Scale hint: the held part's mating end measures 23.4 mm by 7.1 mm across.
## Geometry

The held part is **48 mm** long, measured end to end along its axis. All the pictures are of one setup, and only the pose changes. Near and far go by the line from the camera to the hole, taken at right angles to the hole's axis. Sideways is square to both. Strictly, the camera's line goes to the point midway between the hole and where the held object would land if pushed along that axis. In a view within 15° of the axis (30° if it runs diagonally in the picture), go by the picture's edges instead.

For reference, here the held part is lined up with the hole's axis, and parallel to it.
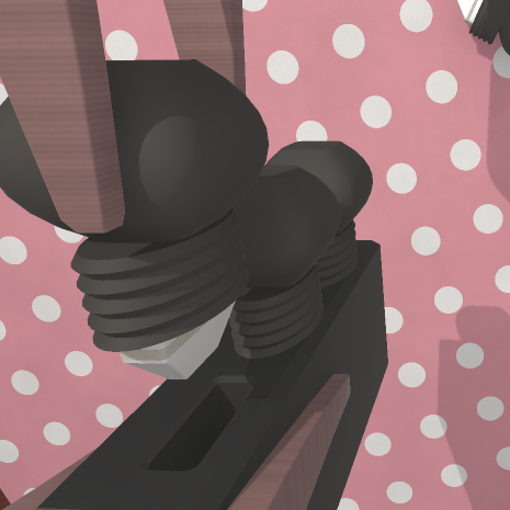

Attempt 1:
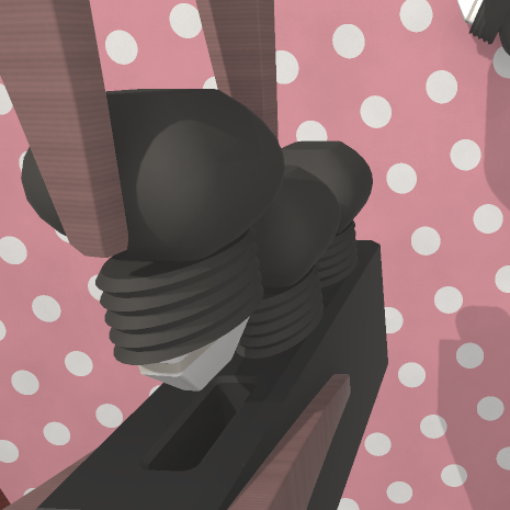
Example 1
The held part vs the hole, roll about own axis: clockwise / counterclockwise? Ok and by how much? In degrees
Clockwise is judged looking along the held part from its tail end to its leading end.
clockwise, 3°

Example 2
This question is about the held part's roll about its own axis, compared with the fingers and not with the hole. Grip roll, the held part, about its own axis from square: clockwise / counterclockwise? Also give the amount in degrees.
counterclockwise, 8°

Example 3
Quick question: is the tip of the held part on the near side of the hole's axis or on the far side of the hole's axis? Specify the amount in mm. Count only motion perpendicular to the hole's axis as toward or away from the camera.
far side, 2.4 mm

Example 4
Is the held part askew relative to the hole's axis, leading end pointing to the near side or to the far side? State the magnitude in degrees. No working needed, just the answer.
0°

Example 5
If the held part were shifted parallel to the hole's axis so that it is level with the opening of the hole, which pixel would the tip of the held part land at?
(215, 406)

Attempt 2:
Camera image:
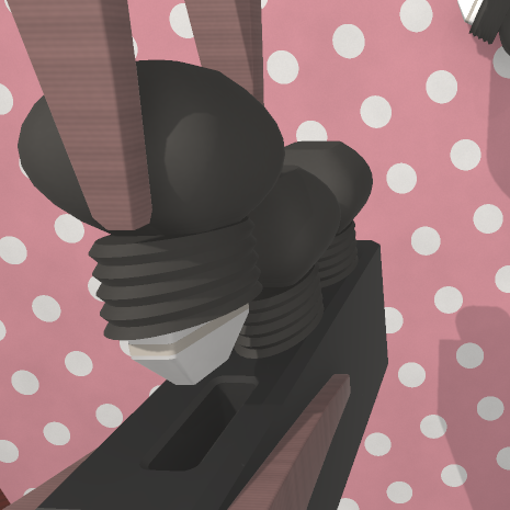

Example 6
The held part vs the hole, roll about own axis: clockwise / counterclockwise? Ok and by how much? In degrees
clockwise, 1°

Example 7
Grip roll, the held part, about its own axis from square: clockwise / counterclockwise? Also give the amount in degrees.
0°

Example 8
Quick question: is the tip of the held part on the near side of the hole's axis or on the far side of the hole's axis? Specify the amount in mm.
near side, 2.8 mm

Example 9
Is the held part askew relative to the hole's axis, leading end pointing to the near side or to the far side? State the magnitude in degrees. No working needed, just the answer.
near side, 9°

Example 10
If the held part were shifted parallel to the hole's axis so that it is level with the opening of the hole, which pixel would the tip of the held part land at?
(214, 423)

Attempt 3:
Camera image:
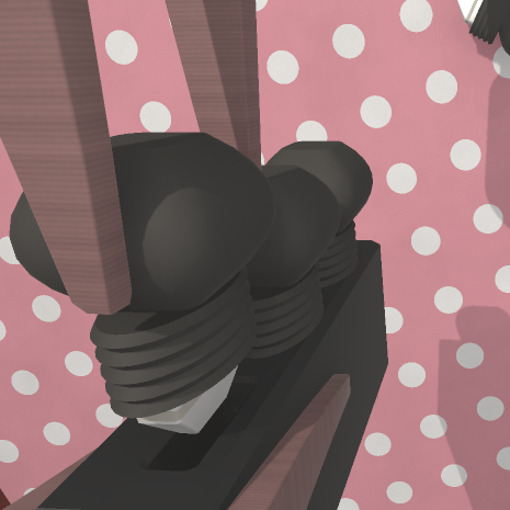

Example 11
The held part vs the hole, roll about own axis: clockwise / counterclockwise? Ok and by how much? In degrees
0°

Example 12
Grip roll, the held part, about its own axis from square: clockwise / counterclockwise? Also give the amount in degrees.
counterclockwise, 5°

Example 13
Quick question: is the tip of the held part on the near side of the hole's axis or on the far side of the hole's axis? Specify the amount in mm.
far side, 0.3 mm

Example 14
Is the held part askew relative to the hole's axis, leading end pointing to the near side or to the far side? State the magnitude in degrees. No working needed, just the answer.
0°

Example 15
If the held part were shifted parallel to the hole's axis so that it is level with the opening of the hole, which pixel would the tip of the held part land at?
(205, 416)
